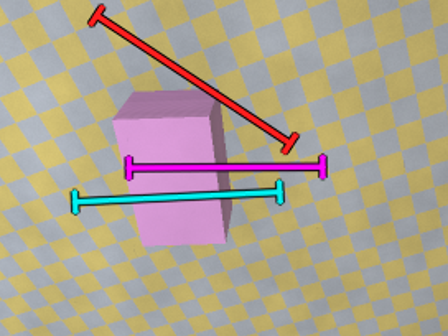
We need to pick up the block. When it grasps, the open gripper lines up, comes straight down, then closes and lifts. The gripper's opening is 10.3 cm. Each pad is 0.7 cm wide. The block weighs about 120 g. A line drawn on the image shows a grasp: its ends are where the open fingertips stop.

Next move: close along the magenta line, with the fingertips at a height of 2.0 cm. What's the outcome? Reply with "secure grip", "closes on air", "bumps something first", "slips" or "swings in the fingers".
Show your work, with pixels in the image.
Open fingertips: (128, 167) and (322, 166)
Way in: clear.
The fingers overlap it by 2.4 cm from their tips.
Width at the pads: 4.4 cm
Once gripped, the pads press on it head-on.
Weight: about 120 g
Center of mass: (180, 168), 0.1 cm horizontally from the middle of where it's gripped
The pads can hold that.
Answer: secure grip
